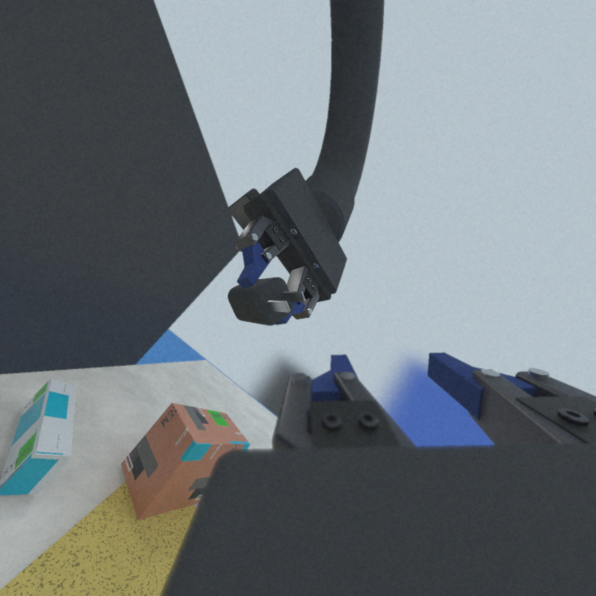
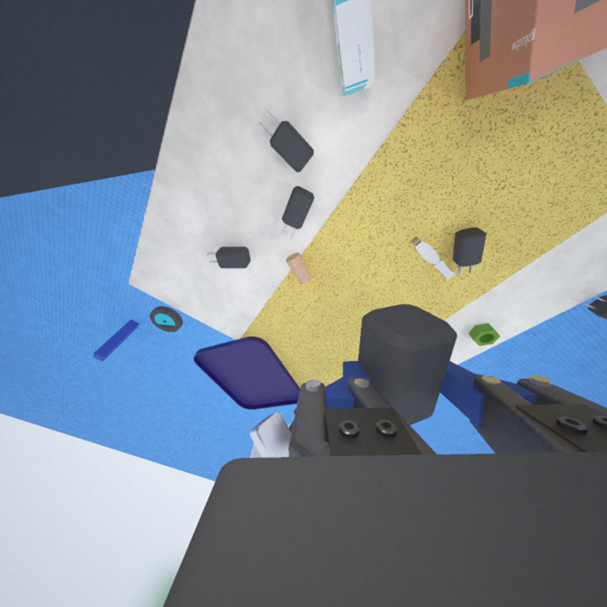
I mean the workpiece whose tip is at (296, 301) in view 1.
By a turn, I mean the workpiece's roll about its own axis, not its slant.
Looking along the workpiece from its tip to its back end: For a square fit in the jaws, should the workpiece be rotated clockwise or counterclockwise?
counterclockwise
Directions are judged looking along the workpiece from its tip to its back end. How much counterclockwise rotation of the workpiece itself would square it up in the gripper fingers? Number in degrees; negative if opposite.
20
